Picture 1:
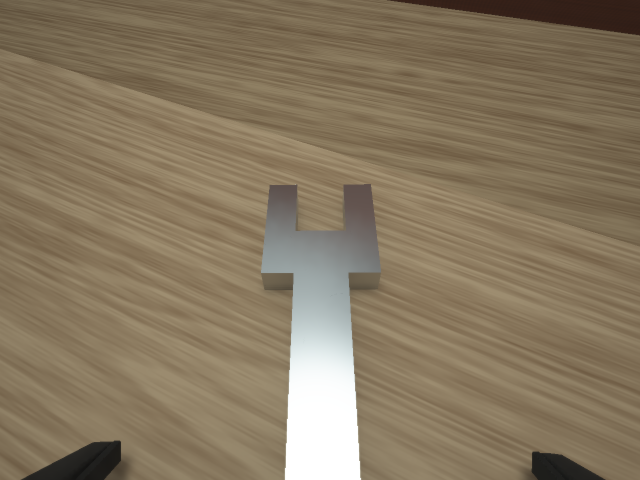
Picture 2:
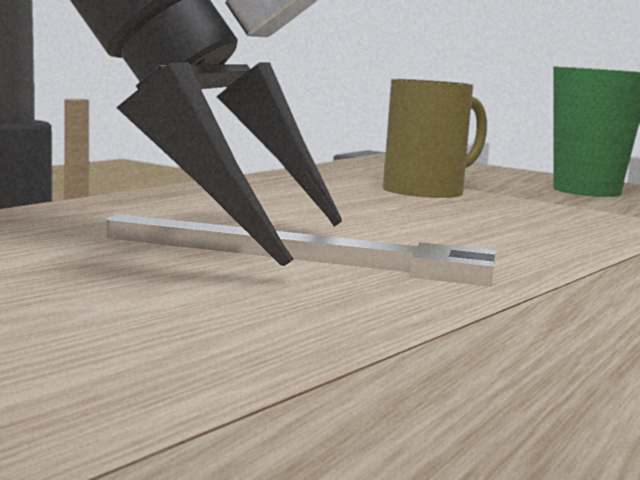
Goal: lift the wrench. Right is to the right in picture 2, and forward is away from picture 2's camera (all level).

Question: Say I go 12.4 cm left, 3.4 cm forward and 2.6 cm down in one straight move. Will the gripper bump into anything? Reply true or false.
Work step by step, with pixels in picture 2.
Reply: Path of the gripper's tip: (316, 241) to (107, 258)
Height above the table: 0.9 cm to -1.6 cm
After 4.0 cm, a finger hits the table at (211, 270).
Answer: true
